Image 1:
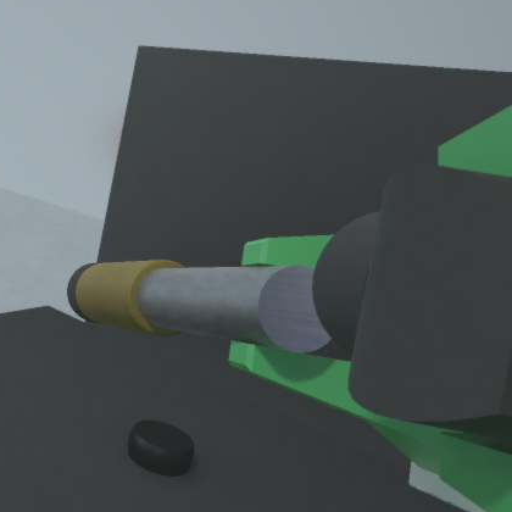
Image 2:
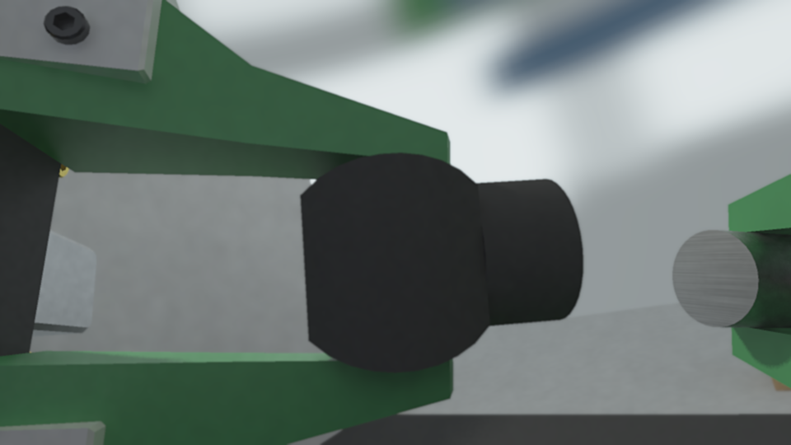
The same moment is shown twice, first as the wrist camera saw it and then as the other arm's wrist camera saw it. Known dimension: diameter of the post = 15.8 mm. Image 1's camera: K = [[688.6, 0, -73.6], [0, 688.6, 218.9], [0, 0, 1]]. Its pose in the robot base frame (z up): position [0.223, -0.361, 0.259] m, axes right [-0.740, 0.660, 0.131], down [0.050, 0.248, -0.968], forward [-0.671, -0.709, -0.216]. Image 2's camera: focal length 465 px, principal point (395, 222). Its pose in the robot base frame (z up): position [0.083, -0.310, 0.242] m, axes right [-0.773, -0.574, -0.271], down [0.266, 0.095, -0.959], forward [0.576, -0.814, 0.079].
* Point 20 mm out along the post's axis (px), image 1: (379, 315)
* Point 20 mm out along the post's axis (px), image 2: (604, 273)
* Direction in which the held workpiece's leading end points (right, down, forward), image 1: [0.09, -0.01, 1.00]
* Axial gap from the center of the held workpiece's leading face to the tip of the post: 27.0 mm
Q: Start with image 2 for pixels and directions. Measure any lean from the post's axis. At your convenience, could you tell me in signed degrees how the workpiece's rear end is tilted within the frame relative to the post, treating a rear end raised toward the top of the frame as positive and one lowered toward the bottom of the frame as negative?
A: -7°
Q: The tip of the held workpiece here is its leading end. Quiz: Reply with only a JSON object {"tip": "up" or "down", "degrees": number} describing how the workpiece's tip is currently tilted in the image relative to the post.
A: {"tip": "up", "degrees": 7}
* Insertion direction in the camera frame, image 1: [-0.07, 0.08, 0.99]
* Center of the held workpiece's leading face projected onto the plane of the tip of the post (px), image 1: (282, 285)
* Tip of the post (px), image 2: (710, 277)
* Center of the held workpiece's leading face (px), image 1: (392, 288)
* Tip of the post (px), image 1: (299, 308)
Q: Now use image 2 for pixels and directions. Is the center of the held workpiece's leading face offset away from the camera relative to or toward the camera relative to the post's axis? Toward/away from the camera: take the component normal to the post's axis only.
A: Away
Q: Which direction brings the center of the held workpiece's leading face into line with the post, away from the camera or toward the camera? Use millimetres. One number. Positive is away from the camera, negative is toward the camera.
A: -3.9
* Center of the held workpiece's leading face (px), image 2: (549, 248)
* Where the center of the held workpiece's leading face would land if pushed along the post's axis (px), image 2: (690, 255)
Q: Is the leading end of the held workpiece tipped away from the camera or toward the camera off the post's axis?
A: Toward
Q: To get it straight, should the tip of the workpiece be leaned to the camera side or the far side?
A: Lean it 8° to the far side.
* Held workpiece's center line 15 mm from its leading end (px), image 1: (465, 301)
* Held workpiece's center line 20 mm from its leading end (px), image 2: (426, 257)
